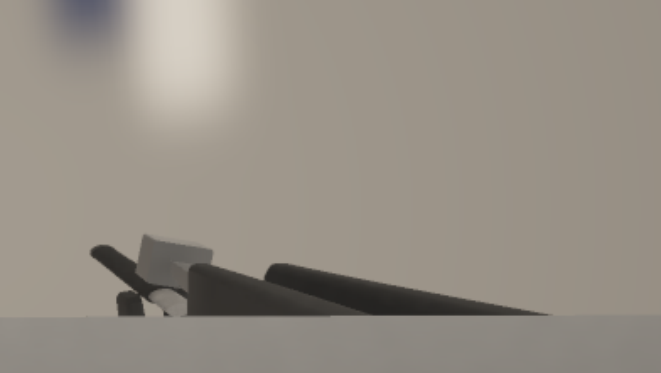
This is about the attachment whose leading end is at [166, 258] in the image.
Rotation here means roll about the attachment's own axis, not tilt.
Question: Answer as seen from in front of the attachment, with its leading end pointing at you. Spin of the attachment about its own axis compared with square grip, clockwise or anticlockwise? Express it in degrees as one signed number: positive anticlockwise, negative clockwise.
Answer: +9.5
